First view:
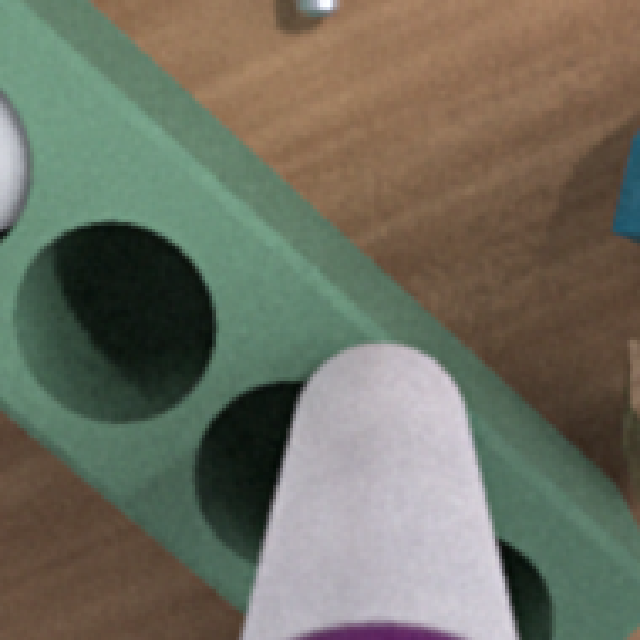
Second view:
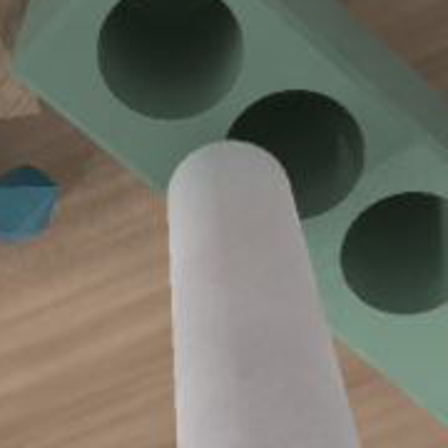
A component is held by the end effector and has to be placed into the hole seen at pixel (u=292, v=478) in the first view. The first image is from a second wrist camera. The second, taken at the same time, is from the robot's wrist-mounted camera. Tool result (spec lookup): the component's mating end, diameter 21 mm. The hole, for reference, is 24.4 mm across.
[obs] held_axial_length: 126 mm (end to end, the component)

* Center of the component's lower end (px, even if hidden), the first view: (381, 427)
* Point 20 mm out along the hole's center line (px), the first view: (283, 518)
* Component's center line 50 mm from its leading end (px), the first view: (380, 532)
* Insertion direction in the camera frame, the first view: [-0.01, -0.31, 0.95]
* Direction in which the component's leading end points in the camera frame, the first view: [-0.01, -0.31, 0.95]
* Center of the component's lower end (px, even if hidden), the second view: (228, 194)
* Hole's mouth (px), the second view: (293, 156)
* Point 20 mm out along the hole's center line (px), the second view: (309, 209)
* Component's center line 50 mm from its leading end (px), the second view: (254, 361)
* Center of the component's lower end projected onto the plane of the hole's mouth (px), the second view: (228, 192)
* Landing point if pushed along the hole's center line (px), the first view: (381, 425)
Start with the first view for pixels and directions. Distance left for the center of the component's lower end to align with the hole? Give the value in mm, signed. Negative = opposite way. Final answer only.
+11.0
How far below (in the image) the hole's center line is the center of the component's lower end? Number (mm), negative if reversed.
-6.6
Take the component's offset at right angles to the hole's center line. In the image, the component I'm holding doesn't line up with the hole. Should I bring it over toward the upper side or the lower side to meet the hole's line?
lower
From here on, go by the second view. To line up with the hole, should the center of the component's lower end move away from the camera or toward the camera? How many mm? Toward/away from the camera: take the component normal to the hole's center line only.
Toward, 4.0 mm
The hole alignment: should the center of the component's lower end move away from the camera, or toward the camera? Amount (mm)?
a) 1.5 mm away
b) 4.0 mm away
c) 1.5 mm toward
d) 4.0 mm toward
d
